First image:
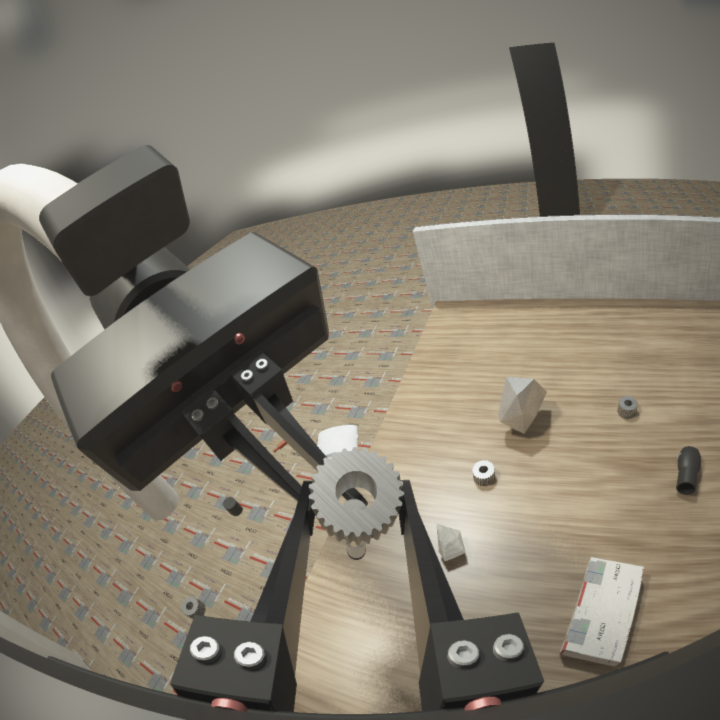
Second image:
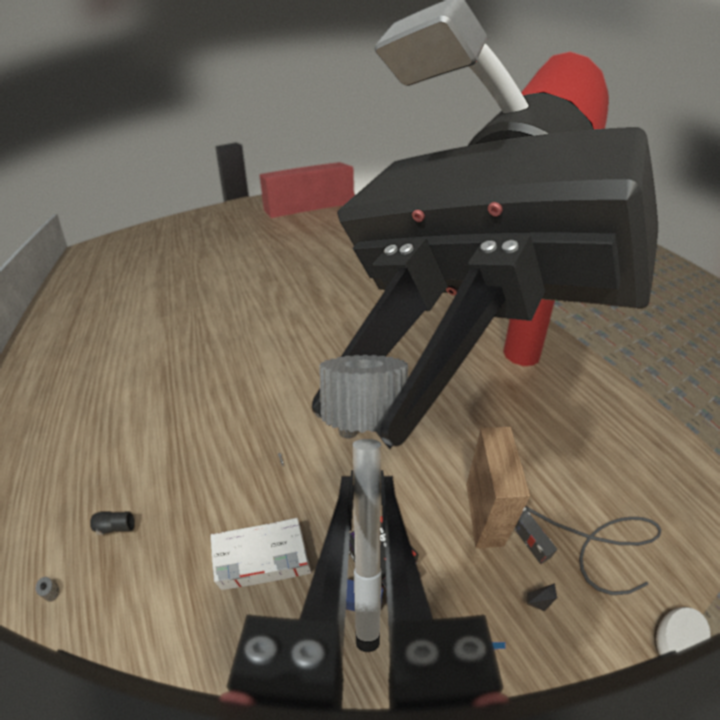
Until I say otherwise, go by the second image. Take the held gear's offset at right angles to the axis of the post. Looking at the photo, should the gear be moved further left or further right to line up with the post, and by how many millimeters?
Further right, 0.8 mm

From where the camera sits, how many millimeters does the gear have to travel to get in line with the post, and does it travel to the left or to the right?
0.8 mm, to the right
